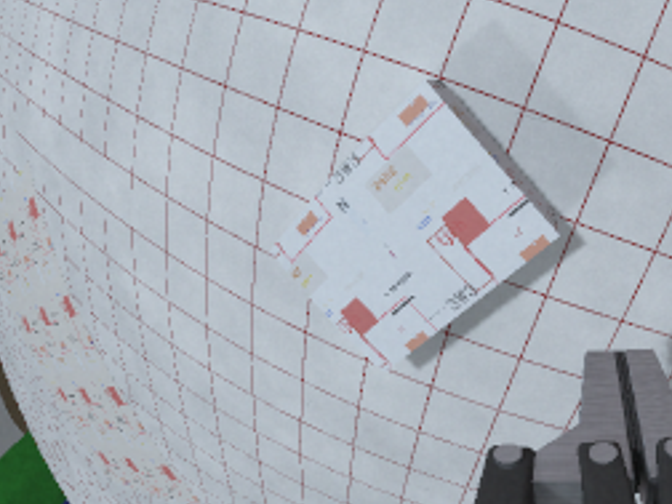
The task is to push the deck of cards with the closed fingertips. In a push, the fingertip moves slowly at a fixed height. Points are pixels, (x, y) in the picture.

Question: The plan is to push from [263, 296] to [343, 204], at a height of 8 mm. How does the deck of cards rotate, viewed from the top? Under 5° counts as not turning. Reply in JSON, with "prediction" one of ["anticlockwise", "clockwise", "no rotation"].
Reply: {"prediction": "clockwise"}
